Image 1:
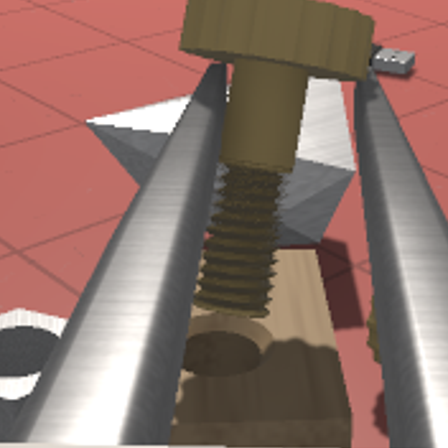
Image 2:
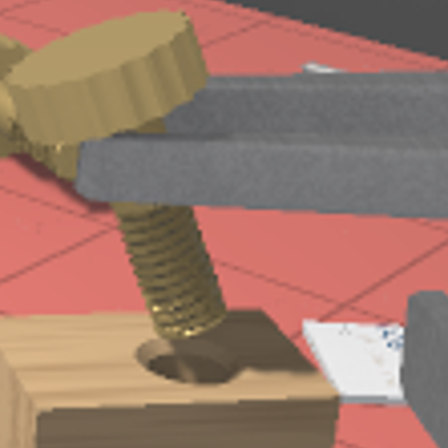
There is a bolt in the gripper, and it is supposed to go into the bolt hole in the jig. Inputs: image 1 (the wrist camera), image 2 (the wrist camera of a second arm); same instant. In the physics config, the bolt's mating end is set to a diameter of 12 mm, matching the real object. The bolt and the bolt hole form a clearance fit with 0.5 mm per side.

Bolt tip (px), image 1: [230, 310]
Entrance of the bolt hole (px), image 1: [218, 343]
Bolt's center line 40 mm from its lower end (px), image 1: [276, 43]
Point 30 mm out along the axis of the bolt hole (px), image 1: [223, 156]
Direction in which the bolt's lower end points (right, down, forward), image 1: [-0.16, 0.98, -0.14]
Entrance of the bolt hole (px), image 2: [190, 360]
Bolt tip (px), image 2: [191, 322]
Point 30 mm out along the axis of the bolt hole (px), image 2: [214, 177]
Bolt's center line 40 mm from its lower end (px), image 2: [109, 84]
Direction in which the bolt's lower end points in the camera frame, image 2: [0.34, 0.91, 0.25]
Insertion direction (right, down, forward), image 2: [-0.07, 0.94, 0.34]
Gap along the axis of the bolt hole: 6 mm
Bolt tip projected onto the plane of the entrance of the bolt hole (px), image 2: [187, 355]
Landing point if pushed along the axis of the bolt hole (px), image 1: [229, 343]
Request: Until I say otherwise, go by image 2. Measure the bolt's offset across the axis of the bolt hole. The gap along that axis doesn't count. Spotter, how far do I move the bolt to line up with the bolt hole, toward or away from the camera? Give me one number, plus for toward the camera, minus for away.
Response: +2 mm
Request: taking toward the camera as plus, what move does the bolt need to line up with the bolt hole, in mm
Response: +2 mm
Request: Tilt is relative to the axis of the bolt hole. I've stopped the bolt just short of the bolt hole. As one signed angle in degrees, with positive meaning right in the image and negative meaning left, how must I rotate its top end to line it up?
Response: 24.5°
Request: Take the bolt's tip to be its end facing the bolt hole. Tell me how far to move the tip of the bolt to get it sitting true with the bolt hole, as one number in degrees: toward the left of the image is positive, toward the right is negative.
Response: 24.5°
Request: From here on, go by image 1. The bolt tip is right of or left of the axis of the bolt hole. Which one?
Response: Right
